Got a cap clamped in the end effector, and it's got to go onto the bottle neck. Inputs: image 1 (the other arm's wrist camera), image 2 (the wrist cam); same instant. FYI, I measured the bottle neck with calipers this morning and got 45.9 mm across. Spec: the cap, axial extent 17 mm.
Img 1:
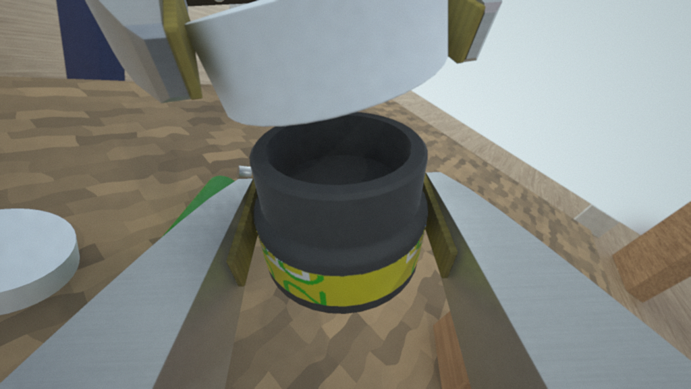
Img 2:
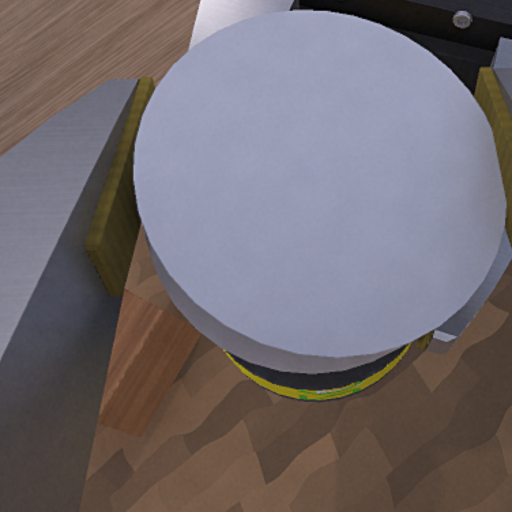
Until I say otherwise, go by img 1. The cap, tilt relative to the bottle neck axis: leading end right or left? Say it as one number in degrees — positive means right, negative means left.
12
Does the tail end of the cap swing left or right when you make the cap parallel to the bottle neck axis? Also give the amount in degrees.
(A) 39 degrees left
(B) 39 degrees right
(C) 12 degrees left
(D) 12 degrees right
D
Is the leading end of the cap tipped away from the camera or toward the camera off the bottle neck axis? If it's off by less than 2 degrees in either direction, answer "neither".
neither
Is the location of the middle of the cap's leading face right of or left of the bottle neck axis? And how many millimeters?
1 mm left
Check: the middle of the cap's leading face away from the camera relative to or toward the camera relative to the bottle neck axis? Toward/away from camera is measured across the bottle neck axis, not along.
Away
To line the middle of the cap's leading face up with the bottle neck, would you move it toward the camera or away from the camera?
Toward
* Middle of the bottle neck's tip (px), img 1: [338, 143]
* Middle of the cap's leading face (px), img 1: [332, 75]
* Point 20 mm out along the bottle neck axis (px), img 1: [335, 60]
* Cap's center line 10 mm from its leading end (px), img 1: [320, 27]
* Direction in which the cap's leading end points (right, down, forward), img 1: [0.22, 0.76, 0.61]
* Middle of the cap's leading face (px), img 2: [310, 202]
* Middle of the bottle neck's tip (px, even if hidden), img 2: [313, 223]
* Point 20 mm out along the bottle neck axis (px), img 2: [310, 173]
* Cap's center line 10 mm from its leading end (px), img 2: [321, 177]
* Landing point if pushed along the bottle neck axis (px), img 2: [313, 239]
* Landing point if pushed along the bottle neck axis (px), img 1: [334, 137]
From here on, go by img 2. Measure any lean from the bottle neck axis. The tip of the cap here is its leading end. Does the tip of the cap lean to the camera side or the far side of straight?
It leans to the far side, by 4°.
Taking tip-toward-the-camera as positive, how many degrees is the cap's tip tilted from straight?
-4 degrees
